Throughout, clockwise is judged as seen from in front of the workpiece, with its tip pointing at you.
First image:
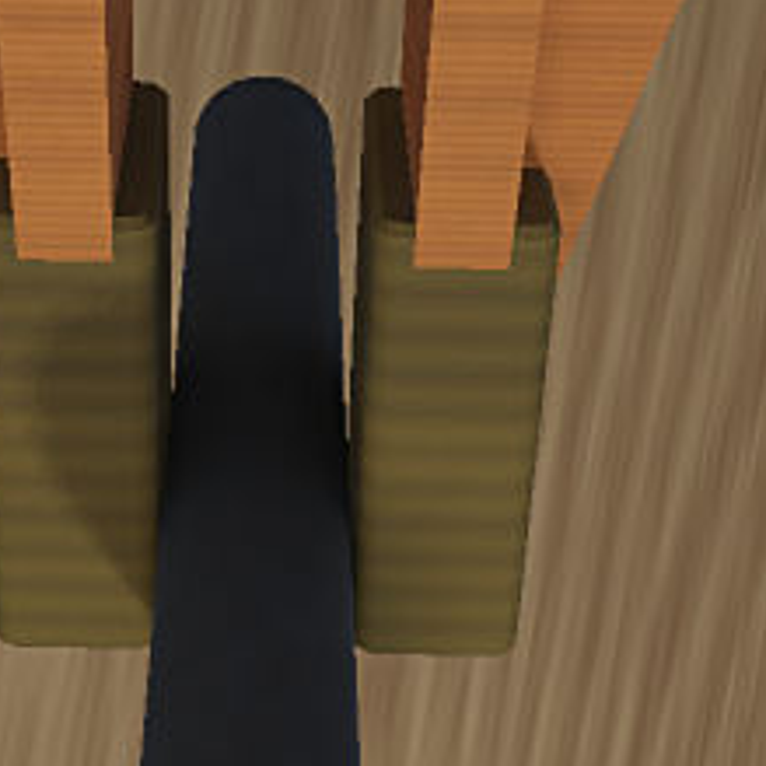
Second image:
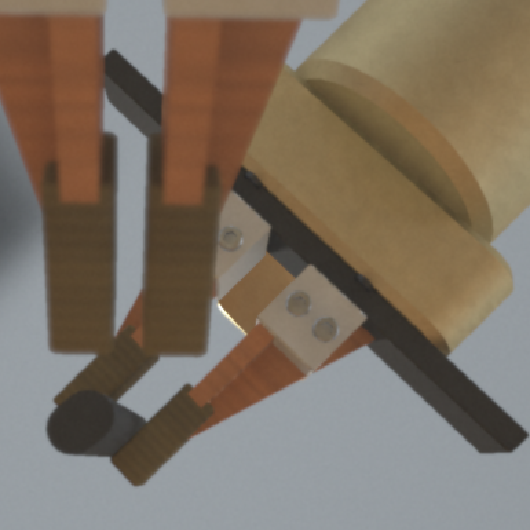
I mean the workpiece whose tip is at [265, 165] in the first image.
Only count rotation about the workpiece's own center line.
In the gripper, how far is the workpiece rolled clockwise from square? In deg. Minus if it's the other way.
6.2
